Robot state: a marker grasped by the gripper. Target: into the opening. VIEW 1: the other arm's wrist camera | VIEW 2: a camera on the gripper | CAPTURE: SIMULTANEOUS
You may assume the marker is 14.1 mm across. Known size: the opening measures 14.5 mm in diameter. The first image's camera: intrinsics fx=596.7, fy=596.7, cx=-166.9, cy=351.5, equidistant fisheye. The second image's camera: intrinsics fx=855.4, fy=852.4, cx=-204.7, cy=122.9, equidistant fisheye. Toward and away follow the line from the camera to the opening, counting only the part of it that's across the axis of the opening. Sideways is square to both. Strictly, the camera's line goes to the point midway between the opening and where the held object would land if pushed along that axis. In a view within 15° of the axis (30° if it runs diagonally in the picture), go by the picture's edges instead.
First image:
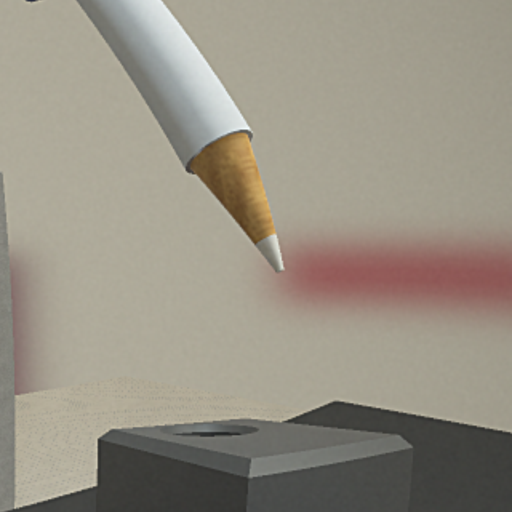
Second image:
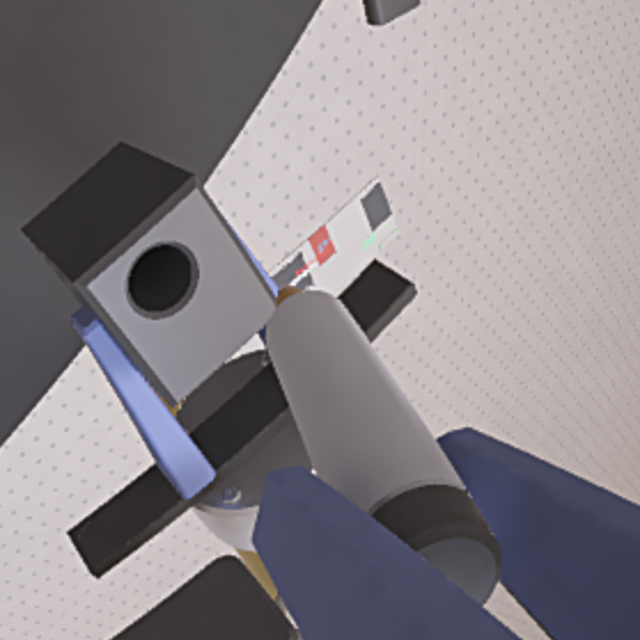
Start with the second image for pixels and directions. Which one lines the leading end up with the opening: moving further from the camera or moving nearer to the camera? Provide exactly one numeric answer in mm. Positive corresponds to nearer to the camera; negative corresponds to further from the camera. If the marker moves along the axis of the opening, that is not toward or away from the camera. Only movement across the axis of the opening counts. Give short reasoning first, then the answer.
The second image: leading end at (282, 287), opening at (162, 280)
The first image: leading end at (280, 271), opening at (208, 429)
Let g be the gap along the axis, d the offset away from the second image's camera, and s the offset downward in the second image
s ≈ -11.8 mm
In the second image it looks 18.8 mm out along the axis: 0.52 g + 0.85 d + 0.05 s = 18.8
In the first image it looks 24.9 mm out along the axis: 0.99 g - 0.07 d - 0.09 s = 24.9
Solving: g = 24.6 mm, d = 7.7 mm
Final answer: 7.7

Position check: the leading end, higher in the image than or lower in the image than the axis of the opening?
Higher

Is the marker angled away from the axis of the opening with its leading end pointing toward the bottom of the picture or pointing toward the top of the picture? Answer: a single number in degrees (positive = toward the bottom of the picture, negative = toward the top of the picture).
-11

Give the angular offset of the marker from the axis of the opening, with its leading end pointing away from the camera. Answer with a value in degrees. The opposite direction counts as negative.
18
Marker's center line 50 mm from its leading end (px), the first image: (141, 32)
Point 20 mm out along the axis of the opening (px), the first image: (205, 301)
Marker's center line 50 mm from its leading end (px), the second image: (350, 411)
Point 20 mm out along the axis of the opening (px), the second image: (206, 314)
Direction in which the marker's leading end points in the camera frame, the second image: [0.35, -0.13, 0.93]
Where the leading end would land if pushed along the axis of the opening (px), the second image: (221, 250)
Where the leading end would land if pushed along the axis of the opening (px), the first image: (285, 425)

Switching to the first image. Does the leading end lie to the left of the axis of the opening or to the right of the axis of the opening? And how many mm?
Right, 13.0 mm

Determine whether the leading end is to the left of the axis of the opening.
No

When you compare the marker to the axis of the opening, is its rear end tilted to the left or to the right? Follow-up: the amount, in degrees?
Left, 21°

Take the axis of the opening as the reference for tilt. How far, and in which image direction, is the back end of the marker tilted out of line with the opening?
21° to the left
